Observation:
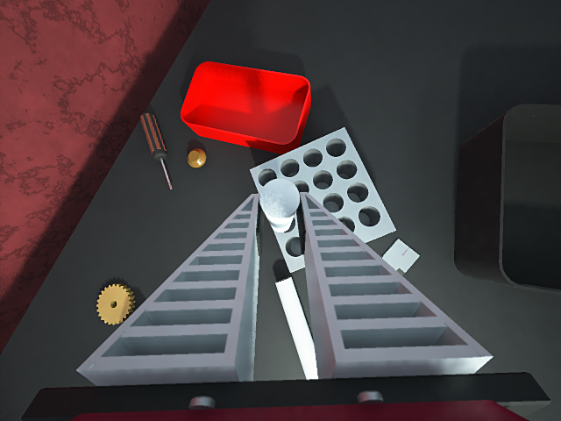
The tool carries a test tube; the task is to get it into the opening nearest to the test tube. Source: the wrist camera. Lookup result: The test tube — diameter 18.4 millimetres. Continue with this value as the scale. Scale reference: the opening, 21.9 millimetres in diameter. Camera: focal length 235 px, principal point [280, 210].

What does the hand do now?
Swing the test tube's back end 9° to the left, pivoting on its leading end. Move the test tube 3.6 mm toward the top of the picture. Then push it straight in.
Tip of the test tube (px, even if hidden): [280, 222]
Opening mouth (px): [285, 222]
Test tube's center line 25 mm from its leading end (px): [280, 219]
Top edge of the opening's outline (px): [285, 212]
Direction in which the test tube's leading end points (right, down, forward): [0.00, 0.15, 0.99]
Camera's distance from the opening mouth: 25.8 cm

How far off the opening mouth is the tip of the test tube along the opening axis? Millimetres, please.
Unclear from nearly end-on: about 33 to 60 mm. A side view would settle it.
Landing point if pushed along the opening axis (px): [286, 226]
